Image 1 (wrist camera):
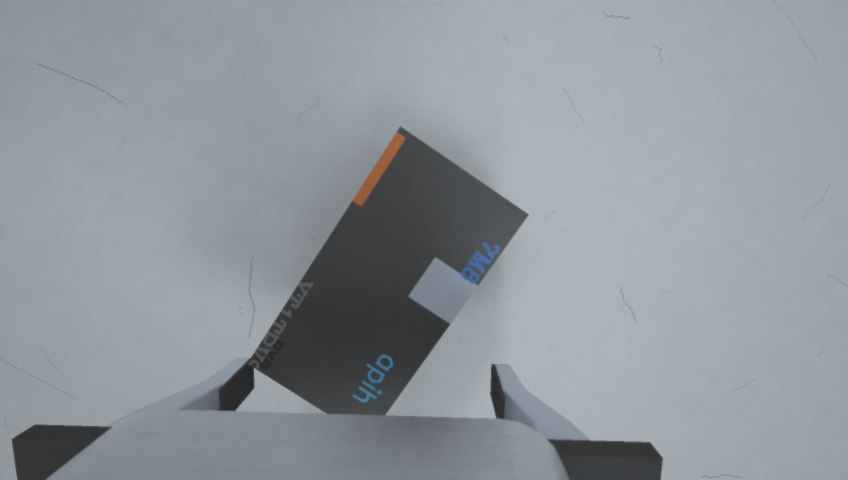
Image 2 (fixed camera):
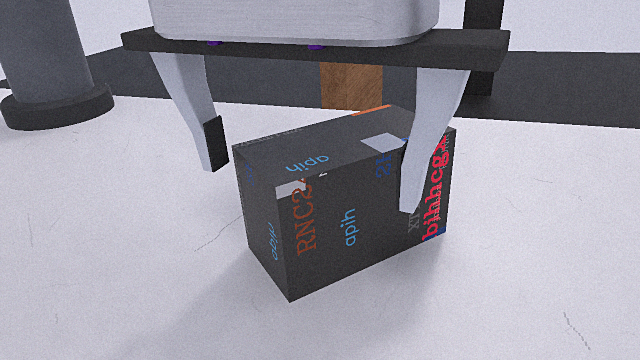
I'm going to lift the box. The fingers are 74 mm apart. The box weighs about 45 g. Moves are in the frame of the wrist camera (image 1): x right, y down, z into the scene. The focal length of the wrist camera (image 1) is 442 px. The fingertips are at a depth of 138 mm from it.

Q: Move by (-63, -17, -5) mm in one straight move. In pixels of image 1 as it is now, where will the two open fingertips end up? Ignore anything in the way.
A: (40, 320) and (282, 326)

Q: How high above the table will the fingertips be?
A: 48 mm

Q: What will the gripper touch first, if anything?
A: The box
